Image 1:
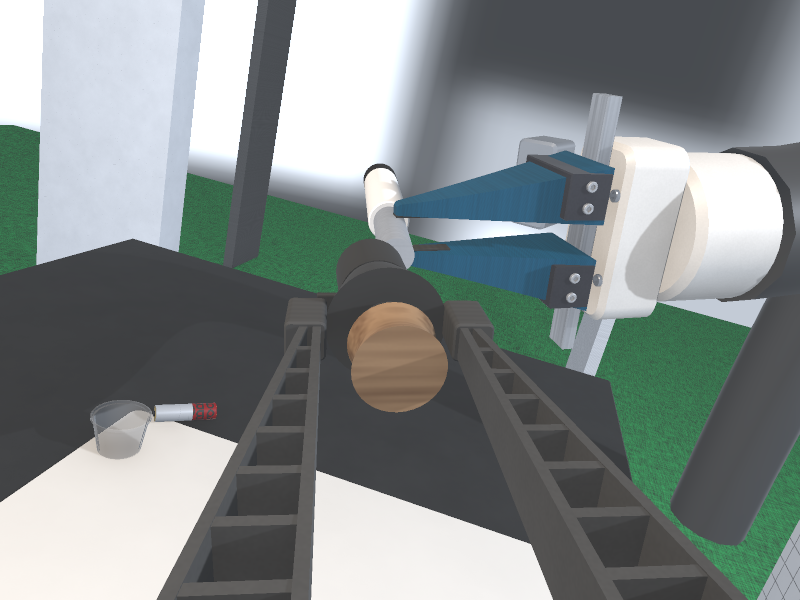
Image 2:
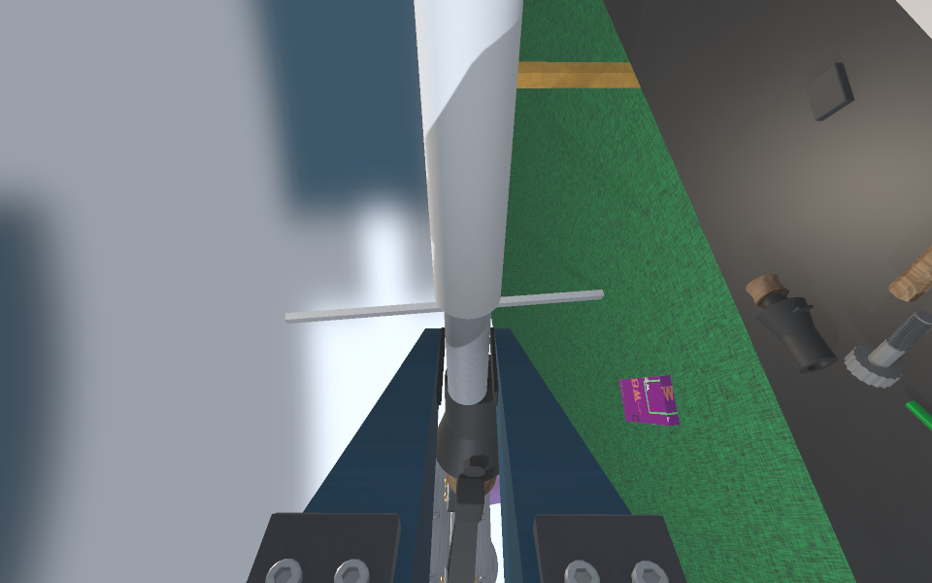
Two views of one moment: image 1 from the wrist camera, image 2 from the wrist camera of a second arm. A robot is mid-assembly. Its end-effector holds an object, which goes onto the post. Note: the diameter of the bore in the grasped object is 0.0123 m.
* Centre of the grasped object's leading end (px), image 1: [370, 271]
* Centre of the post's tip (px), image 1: [396, 255]
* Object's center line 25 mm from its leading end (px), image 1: [378, 300]
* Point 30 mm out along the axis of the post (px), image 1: [403, 290]
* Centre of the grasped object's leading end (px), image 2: [477, 376]
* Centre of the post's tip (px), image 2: [467, 387]
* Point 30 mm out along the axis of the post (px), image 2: [467, 434]
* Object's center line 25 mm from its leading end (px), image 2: [474, 418]
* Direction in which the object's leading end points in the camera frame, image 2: [0.02, -0.76, -0.65]
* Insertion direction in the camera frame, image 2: [0.00, -0.71, -0.70]
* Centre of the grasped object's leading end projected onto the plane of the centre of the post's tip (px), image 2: [477, 364]
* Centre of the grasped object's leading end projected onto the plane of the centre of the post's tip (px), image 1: [369, 264]

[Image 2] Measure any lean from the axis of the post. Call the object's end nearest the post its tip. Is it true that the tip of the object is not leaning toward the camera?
Yes

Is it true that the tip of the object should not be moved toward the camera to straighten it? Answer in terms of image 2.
No

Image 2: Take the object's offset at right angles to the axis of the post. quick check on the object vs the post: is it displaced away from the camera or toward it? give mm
away from the camera, 9 mm

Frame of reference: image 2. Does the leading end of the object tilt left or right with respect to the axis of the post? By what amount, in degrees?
1° right

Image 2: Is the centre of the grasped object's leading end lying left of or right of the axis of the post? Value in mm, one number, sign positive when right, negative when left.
3

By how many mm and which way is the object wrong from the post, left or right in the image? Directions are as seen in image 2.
3 mm right
